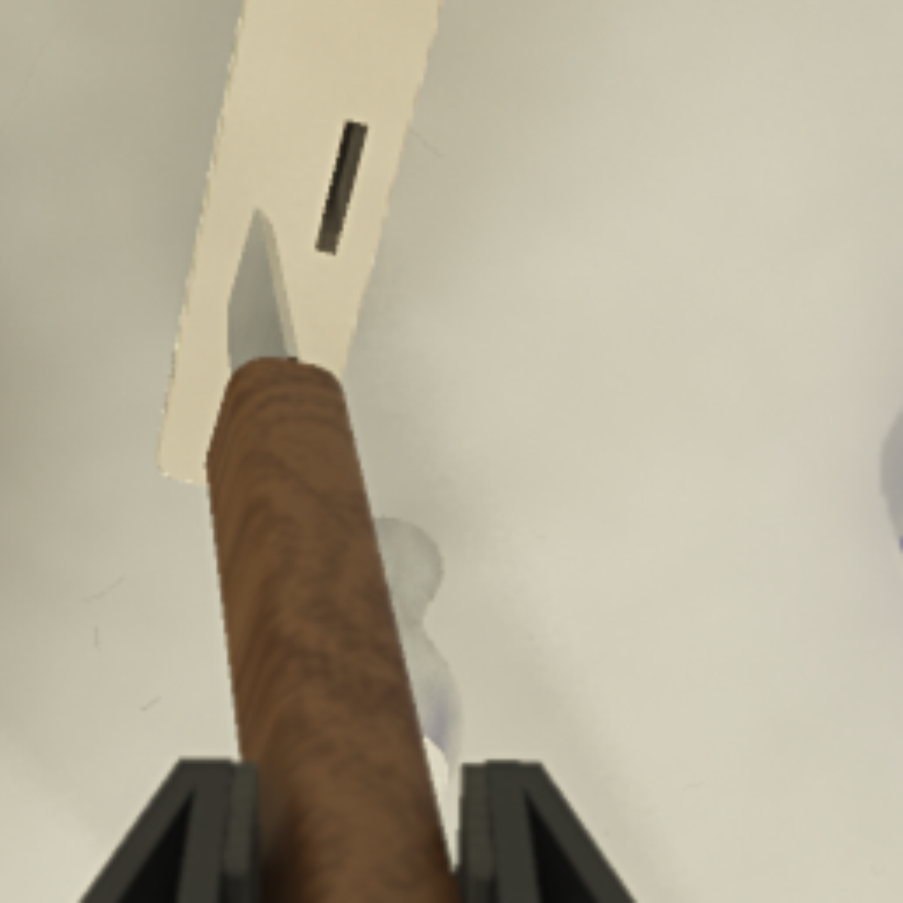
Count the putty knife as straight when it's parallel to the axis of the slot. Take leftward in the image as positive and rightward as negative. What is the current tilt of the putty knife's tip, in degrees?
8°

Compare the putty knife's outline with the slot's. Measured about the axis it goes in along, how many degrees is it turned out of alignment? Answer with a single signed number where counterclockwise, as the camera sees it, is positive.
-3 degrees

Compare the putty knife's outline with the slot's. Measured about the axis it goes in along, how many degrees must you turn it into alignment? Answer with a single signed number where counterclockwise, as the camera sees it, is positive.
+3 degrees

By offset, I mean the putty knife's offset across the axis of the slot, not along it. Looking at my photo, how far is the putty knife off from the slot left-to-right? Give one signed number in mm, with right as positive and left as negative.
-12.2 mm

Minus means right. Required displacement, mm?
-12.2 mm

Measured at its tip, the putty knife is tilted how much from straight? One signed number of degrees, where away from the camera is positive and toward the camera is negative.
-2°

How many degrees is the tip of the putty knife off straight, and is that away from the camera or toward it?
2°, toward the camera

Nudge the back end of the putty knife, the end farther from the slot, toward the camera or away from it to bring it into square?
Toward the camera

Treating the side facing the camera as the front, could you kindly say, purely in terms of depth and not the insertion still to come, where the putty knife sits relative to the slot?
Behind it

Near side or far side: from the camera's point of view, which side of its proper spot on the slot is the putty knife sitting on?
Far side

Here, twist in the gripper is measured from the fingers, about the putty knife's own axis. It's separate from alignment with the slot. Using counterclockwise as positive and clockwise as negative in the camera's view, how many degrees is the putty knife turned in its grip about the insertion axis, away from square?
-17°

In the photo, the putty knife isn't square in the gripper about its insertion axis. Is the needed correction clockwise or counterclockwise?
Counterclockwise
